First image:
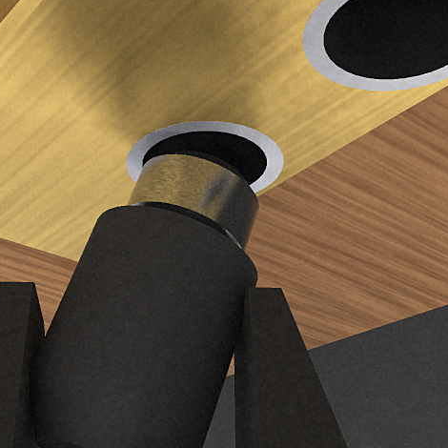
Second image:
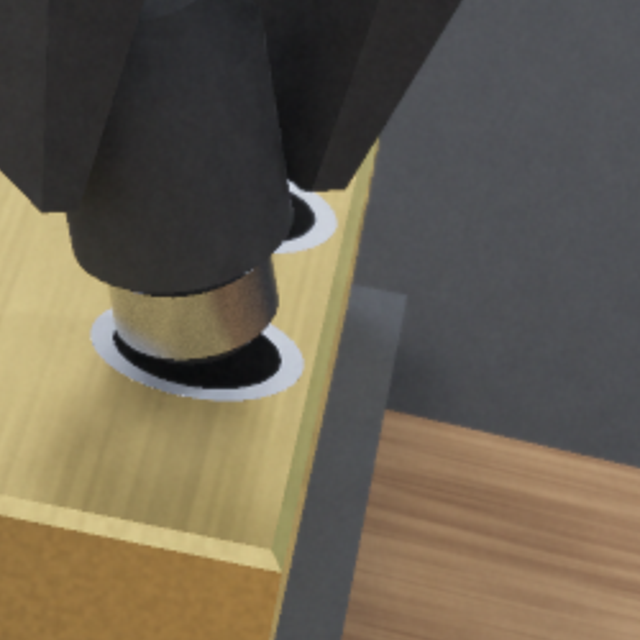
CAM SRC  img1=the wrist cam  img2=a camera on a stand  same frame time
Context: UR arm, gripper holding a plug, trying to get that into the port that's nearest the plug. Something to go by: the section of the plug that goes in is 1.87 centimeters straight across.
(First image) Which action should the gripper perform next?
Tilt the plug's tail end 19° right, pivoting on its tip. Then guide it straight in.
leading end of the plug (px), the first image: (205, 176)
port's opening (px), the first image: (204, 165)
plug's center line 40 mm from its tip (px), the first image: (110, 421)
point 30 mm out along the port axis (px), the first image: (207, 351)
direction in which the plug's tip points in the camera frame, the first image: [0.37, -0.80, 0.47]
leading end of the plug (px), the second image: (199, 329)
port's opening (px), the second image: (197, 348)
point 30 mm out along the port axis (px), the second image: (239, 108)
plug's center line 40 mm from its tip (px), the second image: (146, 29)
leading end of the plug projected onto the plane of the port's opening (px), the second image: (196, 347)
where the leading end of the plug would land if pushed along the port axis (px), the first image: (204, 164)
